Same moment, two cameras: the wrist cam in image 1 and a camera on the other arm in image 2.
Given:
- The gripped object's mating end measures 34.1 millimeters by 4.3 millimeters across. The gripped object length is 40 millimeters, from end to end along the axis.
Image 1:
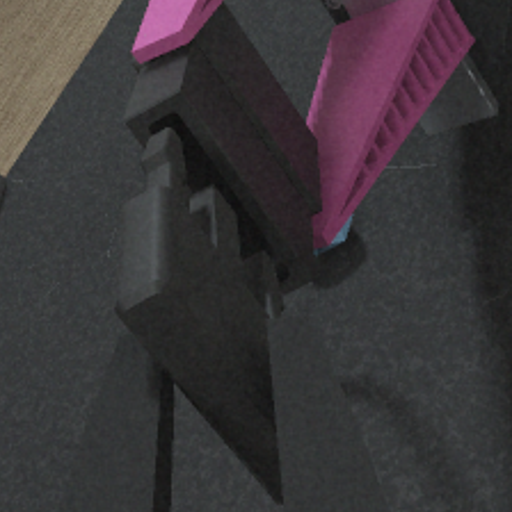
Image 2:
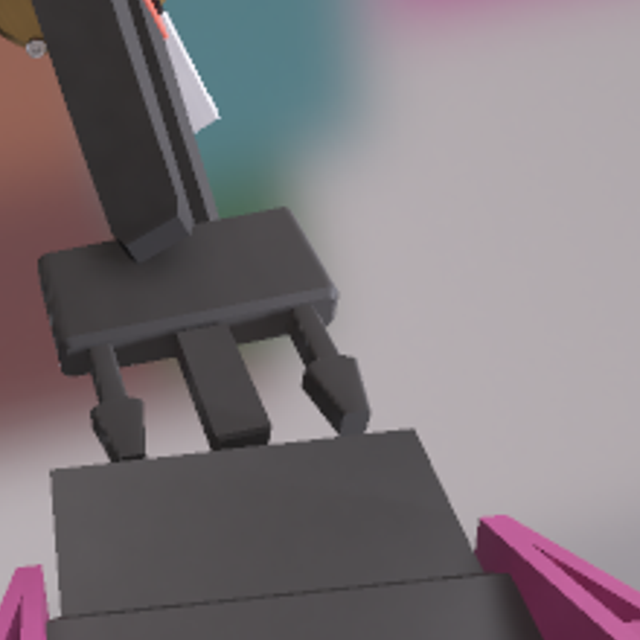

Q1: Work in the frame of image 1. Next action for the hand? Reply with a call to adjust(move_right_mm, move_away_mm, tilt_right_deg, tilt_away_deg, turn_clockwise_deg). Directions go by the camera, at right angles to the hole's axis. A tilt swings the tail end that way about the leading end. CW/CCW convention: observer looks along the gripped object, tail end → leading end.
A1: adjust(1.3, 2.6, -7, -2, 0)
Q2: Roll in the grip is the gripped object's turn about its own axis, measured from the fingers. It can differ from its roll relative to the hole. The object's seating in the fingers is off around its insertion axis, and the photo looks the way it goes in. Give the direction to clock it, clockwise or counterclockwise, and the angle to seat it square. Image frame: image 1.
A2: clockwise, 26°
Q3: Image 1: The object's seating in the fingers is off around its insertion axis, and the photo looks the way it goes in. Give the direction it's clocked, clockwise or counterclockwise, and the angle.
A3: counterclockwise, 26°
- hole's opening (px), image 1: (220, 202)
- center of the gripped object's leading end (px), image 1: (212, 203)
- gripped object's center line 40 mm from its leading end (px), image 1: (226, 404)
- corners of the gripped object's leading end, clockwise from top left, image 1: (146, 139), (170, 125), (274, 263), (252, 276)
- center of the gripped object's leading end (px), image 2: (243, 445)
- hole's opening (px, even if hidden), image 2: (226, 480)
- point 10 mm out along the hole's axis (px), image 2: (211, 422)
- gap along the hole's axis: 5 mm
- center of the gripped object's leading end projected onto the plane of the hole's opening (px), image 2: (251, 473)
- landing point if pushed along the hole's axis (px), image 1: (214, 187)
